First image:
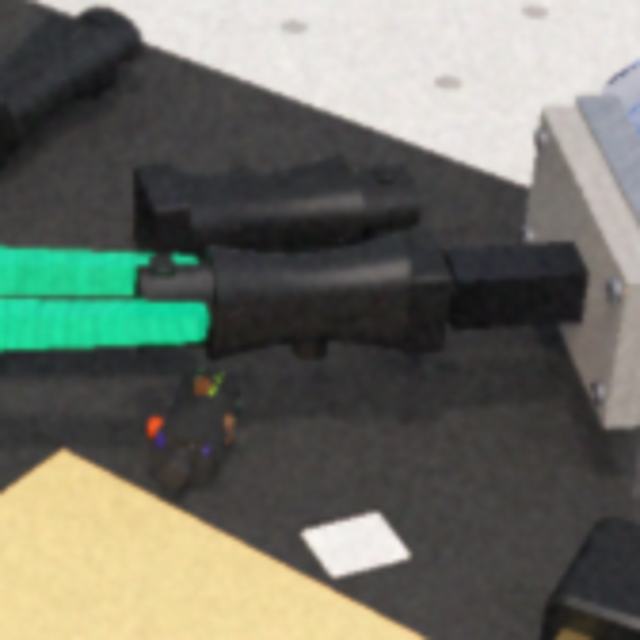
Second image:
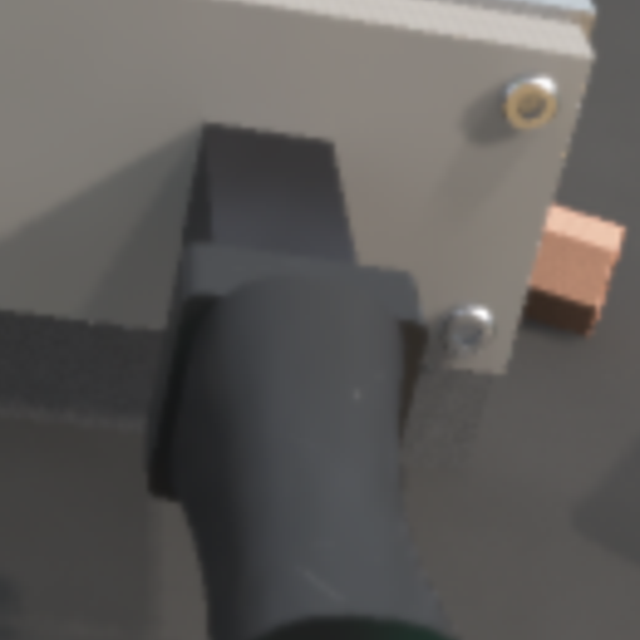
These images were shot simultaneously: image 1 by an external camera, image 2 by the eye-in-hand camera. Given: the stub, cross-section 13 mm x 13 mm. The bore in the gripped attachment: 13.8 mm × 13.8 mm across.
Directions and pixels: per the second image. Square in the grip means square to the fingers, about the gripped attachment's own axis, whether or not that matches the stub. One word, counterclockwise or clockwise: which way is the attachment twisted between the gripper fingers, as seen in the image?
clockwise

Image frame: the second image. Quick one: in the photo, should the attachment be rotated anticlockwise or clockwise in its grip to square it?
It should be rotated anticlockwise in its grip.

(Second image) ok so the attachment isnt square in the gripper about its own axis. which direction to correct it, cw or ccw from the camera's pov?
ccw
